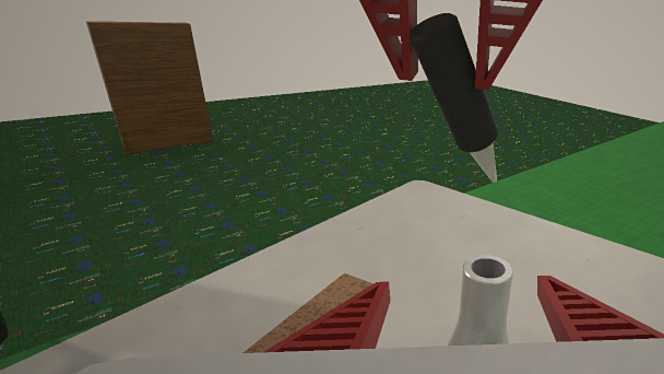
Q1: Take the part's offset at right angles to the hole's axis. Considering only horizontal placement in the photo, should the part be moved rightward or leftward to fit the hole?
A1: It should be moved rightward.
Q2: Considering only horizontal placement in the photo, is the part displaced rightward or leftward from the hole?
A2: It's displaced leftward.
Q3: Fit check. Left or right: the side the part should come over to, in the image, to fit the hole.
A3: Right
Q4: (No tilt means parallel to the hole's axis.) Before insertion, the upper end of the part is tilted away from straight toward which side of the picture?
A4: Left
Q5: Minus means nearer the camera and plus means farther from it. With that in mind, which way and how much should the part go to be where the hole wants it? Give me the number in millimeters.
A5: -19 mm
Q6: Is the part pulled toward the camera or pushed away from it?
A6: pushed
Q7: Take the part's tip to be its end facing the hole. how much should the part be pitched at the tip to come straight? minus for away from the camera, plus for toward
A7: +21°
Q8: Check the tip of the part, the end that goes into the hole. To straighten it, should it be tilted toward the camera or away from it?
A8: Toward the camera
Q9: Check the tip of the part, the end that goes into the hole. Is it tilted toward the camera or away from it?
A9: Away from it
